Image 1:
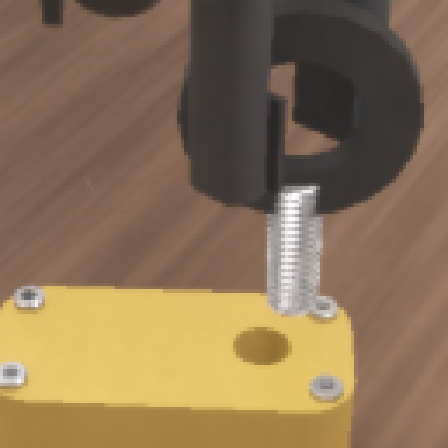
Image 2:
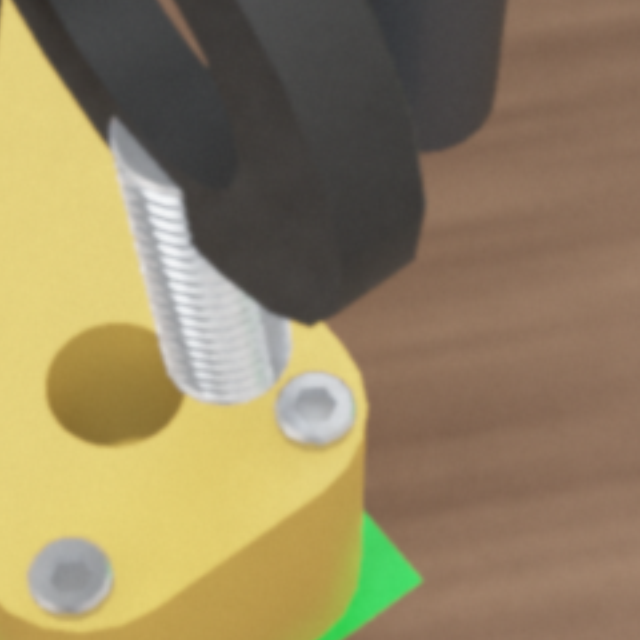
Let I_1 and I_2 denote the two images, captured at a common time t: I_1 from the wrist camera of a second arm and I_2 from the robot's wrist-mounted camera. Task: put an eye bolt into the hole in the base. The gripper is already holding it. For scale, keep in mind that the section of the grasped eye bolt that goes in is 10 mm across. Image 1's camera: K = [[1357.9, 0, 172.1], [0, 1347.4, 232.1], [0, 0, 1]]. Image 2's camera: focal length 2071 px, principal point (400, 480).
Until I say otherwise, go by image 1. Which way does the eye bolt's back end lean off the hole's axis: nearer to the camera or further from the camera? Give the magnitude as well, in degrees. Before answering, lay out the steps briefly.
Leading end at (292, 301)
50 mm back along its center line: (301, 79)
If it were straight, that would be at (306, 72)
The difference has a component of 6.4 px nearer to the camera
At about 2.86 px/mm, that's 6.4 / 2.86 = 2.2 mm
Its back end leans asin(2.2 / 50) = 3° that way, so its leading end points further from the camera
Answer: nearer, 3 degrees
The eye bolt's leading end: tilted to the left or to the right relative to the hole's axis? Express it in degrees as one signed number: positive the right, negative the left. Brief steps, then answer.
Leading end at (292, 301)
50 mm back along its center line: (301, 79)
If it were straight, that would be at (306, 72)
The difference has a component of 5.1 px to the left
At about 5.93 px/mm, that's 5.1 / 5.93 = 0.9 mm
Its back end leans asin(0.9 / 50) = 1° that way, so its leading end points to the right
Answer: 1
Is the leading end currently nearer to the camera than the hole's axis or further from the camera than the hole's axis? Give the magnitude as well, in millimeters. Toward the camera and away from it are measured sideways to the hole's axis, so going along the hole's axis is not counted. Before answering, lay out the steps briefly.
Image 1: leading end at (292, 301), hole at (261, 346)
Image 2: leading end at (228, 350), hole at (116, 384)
Let g be the gap along the axis, d the offset away from image 1's camera, and s the offset to the right in image 1
s ≈ 5.3 mm
In image 1 it looks 9.0 mm out along the axis: 0.76 g + 0.65 d - 0.01 s = 9.0
In image 2 it looks 8.8 mm across the axis (right is positive): 0.92 d + 0.39 s = 8.8
Solving: g = 5.7 mm, d = 7.3 mm
Answer: further, 7.3 mm
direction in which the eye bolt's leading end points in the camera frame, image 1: [0.02, 0.79, 0.62]
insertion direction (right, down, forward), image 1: [0.00, 0.81, 0.58]
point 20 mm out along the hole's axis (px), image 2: (89, 250)
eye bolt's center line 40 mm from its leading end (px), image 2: (166, 29)
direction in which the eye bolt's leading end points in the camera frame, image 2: [0.01, 0.41, 0.91]
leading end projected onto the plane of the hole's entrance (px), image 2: (231, 384)
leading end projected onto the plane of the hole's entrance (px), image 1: (290, 323)
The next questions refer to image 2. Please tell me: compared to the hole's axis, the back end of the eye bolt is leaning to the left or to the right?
left
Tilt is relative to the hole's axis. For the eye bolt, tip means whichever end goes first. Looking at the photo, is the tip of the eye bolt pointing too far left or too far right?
It's pointing too far right.
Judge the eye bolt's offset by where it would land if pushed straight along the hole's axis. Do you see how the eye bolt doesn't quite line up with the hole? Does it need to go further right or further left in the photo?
It needs to go further left.
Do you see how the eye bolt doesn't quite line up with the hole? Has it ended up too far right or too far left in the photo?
It's ended up too far right.
